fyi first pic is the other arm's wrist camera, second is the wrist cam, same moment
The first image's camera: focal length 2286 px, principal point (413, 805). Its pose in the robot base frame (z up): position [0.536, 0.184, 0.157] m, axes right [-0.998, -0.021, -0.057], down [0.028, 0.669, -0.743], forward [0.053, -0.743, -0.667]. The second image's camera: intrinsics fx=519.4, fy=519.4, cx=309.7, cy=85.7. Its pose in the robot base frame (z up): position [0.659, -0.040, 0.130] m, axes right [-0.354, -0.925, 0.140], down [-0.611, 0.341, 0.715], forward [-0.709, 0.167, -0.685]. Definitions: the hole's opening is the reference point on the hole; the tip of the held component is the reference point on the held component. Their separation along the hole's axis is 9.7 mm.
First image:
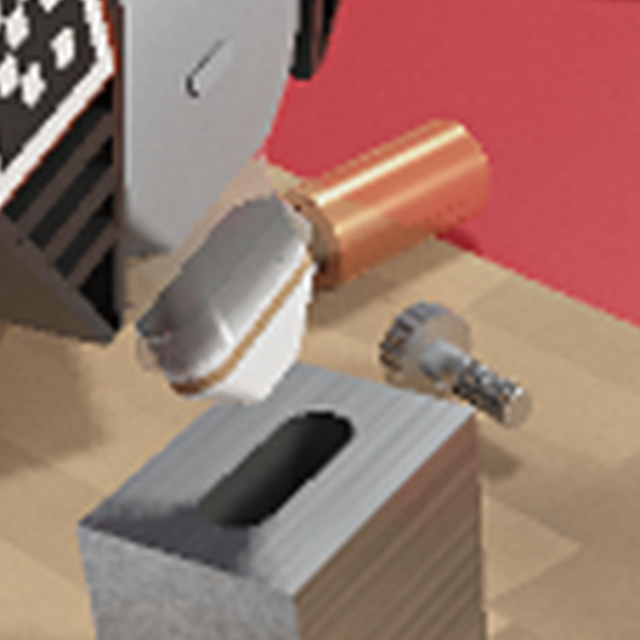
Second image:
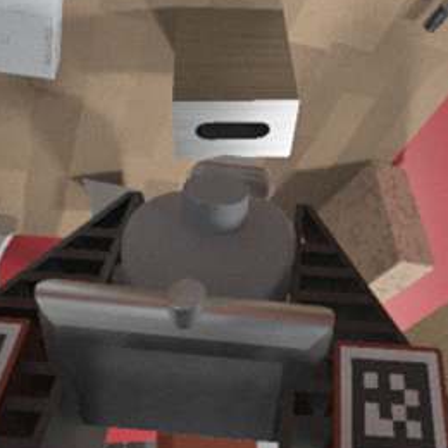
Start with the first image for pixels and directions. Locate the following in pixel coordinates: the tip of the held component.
(270, 375)
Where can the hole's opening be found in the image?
(278, 468)
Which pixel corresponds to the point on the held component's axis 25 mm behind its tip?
(143, 136)
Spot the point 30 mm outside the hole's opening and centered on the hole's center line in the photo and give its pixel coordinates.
(244, 164)
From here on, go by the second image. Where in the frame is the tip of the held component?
(235, 159)
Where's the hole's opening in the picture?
(233, 130)
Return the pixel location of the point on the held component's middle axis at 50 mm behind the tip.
(193, 335)
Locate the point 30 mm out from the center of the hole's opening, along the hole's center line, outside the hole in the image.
(238, 231)
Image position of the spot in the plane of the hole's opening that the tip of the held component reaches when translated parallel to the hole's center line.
(234, 130)
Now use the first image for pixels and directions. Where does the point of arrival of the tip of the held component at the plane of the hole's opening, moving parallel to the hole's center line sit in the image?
(280, 466)
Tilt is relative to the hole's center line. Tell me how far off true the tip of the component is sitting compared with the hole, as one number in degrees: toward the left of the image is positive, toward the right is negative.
-19°
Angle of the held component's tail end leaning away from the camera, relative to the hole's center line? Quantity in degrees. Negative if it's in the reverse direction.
0
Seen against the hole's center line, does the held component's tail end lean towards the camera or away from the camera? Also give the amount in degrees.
0°
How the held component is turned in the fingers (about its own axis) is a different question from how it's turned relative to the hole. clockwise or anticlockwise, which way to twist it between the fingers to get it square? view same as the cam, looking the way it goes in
anticlockwise
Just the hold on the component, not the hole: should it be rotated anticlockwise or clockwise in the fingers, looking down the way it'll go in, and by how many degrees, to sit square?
Anticlockwise, 3°
